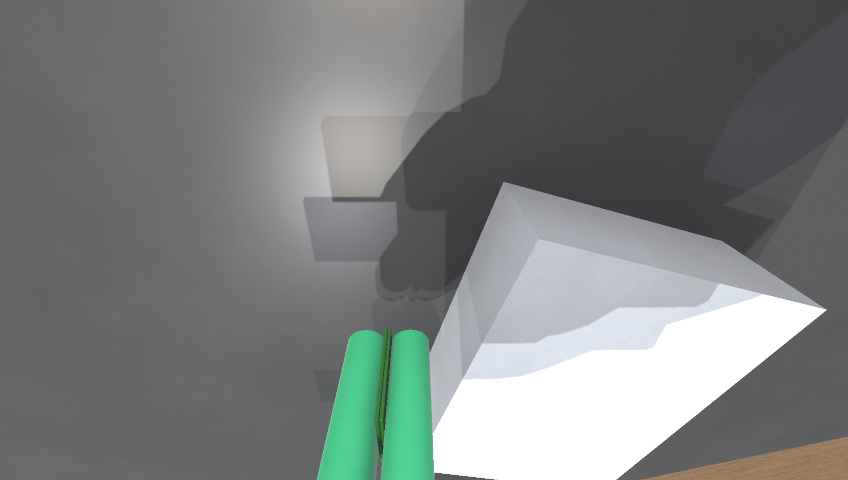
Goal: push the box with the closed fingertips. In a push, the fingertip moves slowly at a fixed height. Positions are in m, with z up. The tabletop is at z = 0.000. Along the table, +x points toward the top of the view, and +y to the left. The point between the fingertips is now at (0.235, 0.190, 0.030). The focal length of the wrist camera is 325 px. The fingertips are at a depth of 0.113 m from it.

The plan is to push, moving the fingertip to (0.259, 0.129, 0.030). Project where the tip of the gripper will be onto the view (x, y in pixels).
(581, 294)

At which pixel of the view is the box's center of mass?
(560, 361)

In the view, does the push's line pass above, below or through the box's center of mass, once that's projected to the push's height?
Above it

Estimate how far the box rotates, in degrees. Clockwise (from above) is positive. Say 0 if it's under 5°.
30
